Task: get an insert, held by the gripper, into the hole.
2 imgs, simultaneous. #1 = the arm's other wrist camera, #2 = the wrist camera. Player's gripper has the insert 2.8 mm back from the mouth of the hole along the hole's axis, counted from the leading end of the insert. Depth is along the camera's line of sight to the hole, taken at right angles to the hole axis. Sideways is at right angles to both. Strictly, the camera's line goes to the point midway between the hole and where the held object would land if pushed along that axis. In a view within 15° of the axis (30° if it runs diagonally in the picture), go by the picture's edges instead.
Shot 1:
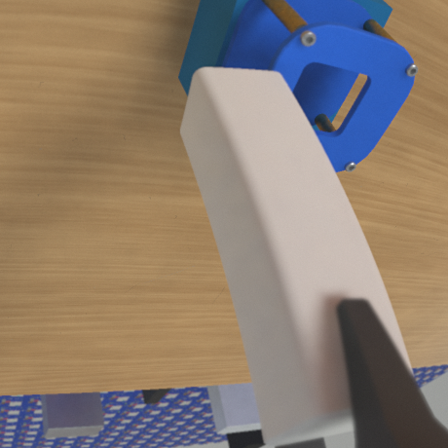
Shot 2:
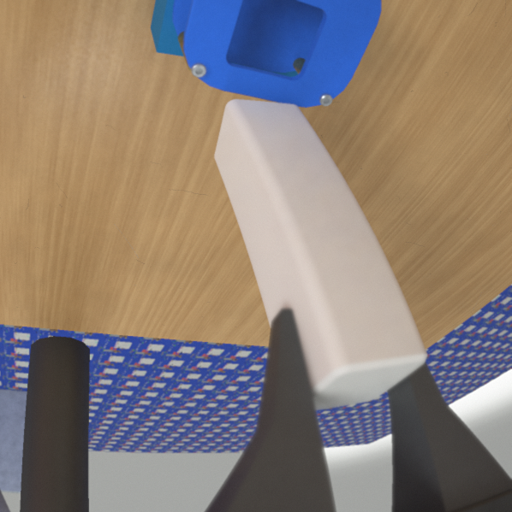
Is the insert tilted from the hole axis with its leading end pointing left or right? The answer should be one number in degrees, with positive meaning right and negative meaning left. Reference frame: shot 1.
2.8

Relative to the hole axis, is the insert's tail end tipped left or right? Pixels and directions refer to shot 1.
left

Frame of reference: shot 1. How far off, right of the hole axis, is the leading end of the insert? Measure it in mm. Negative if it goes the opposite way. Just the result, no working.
-21.9

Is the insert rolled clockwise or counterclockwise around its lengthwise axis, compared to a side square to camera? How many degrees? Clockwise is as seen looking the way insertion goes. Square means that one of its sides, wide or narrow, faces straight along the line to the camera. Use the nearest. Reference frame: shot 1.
clockwise, 33.2°

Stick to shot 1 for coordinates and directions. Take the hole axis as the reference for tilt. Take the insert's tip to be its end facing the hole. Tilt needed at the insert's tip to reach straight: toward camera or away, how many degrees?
Away, 2.7°

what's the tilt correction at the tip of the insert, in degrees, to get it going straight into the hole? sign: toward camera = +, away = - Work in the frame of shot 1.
-2.7°

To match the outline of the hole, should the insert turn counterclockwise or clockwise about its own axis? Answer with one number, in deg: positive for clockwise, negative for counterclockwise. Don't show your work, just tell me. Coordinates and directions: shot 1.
5.9
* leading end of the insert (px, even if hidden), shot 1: (229, 102)
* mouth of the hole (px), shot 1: (325, 102)
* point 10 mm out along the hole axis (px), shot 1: (341, 126)
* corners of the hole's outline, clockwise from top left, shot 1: (307, 60), (374, 77), (338, 138), (274, 128)
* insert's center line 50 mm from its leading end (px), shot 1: (301, 281)
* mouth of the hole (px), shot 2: (276, 36)
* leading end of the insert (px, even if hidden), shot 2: (255, 132)
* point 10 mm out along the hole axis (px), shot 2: (289, 52)
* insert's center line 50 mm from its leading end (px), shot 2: (318, 269)
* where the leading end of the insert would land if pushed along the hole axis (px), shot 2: (253, 126)
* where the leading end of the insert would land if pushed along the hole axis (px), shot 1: (225, 96)

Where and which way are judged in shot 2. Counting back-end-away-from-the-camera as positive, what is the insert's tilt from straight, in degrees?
2.6 degrees

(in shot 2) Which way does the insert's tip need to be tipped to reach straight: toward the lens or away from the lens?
Away from the lens, by 2.6°.
